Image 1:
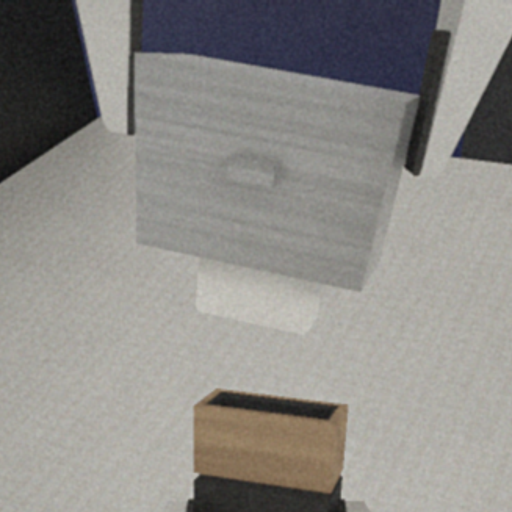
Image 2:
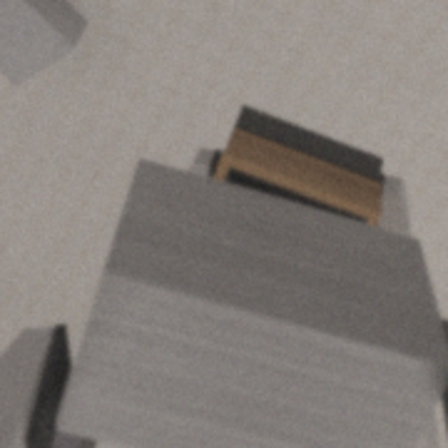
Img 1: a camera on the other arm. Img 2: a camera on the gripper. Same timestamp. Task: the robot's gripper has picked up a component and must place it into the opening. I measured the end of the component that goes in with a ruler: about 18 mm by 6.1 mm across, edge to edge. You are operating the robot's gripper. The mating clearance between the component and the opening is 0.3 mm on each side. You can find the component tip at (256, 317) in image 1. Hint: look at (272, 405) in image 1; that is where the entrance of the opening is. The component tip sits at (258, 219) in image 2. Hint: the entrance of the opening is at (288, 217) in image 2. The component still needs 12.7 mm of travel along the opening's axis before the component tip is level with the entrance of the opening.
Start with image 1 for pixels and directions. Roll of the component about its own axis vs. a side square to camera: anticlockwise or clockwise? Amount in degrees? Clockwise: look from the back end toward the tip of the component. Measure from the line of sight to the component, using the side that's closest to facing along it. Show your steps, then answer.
Across its tip, its midline runs from (204, 305) to (308, 329)
Square to the camera, that would run from (201, 309) to (310, 325)
So it's rolled about 14° clockwise
=> 14° clockwise
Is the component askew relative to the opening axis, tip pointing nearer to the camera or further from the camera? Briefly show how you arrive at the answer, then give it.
If it were straight, the component would be seen about 79° from end-on
It's seen about 71° from end-on
Its back end leans 79 - 71 = 8° nearer to the camera, so its tip points further from the camera
=> further
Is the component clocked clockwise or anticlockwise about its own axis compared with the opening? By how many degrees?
1° anticlockwise
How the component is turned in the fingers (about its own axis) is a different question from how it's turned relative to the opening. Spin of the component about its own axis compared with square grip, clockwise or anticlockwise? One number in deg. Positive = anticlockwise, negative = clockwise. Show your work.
Across its tip, its midline runs from (204, 305) to (308, 329)
Square in the fingers, that would run from (201, 311) to (309, 323)
So it's rolled about 19° clockwise
=> -19
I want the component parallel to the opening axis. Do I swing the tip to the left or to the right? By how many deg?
5° right
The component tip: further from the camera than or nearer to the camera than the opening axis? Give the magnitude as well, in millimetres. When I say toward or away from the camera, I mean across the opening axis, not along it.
4.7 mm further
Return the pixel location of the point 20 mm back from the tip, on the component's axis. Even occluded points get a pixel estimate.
(272, 184)
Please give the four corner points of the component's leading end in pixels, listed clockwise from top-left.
(198, 311), (210, 300), (312, 323), (304, 335)
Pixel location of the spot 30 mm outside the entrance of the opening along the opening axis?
(281, 203)
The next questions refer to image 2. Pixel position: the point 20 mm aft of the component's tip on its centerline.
(254, 315)
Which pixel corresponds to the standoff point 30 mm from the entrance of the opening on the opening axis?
(267, 320)
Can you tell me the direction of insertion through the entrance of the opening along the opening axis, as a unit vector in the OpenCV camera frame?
[0.07, -0.39, 0.92]
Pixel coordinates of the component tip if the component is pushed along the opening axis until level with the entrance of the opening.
(268, 183)
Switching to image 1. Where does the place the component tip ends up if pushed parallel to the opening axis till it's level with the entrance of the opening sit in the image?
(253, 395)
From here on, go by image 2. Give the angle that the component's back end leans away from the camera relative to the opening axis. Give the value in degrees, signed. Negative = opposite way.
8
